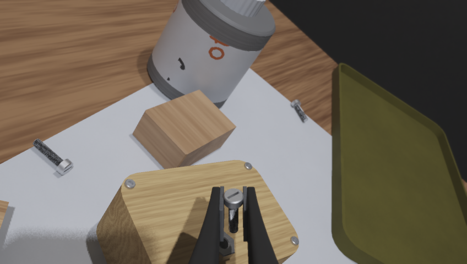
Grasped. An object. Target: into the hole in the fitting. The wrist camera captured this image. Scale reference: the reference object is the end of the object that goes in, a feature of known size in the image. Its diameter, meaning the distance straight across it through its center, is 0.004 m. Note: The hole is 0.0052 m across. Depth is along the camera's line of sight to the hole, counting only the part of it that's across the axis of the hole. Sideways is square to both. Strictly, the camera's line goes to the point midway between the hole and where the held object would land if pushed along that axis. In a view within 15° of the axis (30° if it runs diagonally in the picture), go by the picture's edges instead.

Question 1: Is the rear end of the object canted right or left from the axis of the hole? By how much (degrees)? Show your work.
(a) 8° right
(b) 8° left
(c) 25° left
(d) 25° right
Tip at [233, 229]
20 mm back along its center line: [233, 196]
If it were straight, that would be at [259, 202]
The difference has a component of 22.5 px left
At about 2.66 px/mm, that's 22.5 / 2.66 = 8.5 mm
Its rear end leans asin(8.5 / 20) = 25° that way, so its tip points right
Answer: c

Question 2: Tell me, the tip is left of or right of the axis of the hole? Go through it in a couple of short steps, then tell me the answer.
Tip at [233, 229], hole at [223, 242]
Gap along the axis ≈ 9.9 mm
Pushed straight in, it lands at [221, 242]
Its miss has a component of 1.6 px left
Scale that way ≈ 2.41 px/mm
Offset = 1.6 / 2.41 = 0.7 mm
Answer: left
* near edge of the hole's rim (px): [220, 246]
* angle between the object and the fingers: 74°
